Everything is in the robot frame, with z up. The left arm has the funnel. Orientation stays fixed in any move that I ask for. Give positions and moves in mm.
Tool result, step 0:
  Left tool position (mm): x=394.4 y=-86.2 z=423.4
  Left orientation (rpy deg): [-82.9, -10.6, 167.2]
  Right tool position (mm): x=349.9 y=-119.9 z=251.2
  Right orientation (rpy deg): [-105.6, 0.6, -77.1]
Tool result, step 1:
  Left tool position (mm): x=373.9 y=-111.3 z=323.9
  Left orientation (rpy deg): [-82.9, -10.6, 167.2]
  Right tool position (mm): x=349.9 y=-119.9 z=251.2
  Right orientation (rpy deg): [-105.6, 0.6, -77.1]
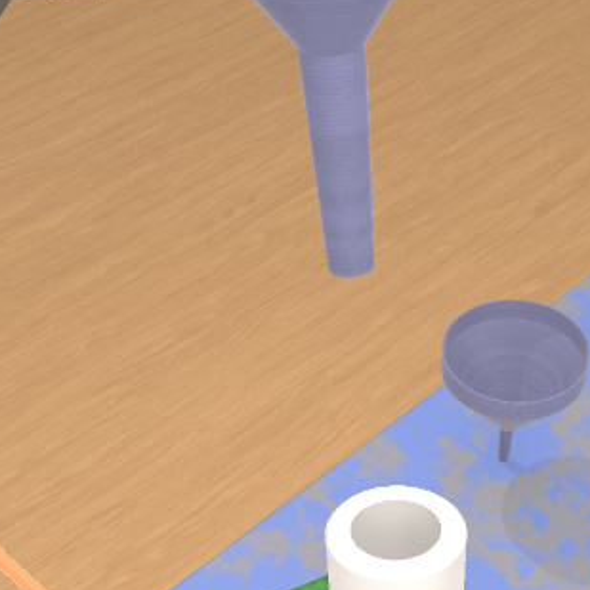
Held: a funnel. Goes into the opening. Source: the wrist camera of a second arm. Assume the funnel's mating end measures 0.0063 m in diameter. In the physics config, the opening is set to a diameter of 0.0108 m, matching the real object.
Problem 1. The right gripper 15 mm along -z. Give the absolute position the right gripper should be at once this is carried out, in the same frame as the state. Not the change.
x=349.9 y=-119.9 z=236.2
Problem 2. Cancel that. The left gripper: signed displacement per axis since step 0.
x=-20.5 y=-25.1 z=-99.5
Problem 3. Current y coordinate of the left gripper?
-111.3 mm
